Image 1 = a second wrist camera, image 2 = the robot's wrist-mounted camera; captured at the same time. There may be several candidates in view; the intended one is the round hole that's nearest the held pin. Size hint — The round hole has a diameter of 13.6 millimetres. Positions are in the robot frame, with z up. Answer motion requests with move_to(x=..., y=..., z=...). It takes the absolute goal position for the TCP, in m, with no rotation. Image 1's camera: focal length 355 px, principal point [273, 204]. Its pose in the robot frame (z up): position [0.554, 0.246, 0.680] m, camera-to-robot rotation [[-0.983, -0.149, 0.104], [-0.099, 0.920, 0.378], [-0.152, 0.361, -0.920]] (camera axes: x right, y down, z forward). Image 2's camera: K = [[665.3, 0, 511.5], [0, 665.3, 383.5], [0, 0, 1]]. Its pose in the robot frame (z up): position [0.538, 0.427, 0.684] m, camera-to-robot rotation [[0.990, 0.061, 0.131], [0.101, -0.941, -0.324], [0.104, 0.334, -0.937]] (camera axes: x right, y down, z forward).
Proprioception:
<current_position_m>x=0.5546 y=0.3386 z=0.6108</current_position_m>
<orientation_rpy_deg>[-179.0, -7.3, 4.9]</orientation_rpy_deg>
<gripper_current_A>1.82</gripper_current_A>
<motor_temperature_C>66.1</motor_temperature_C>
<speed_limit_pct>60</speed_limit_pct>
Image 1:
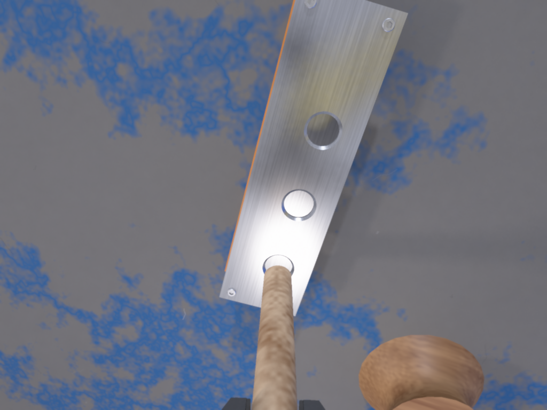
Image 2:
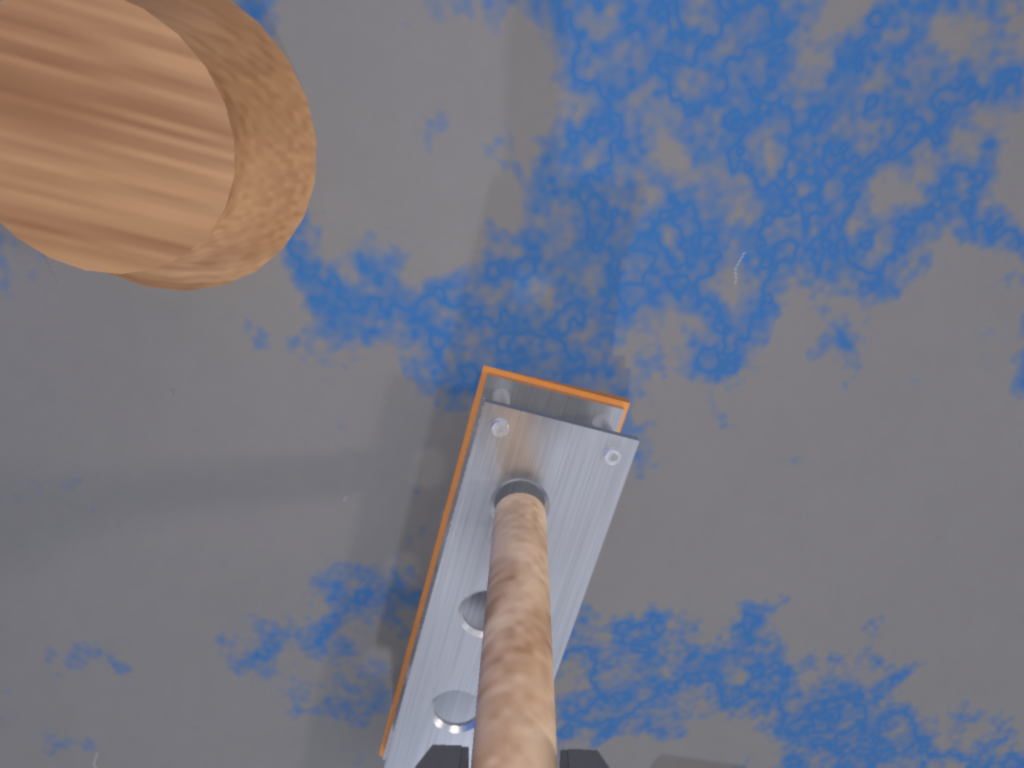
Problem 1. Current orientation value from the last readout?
[-179.0, -7.3, 4.9]
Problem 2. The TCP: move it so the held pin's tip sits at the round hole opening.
move_to(x=0.5553, y=0.3377, z=0.6043)
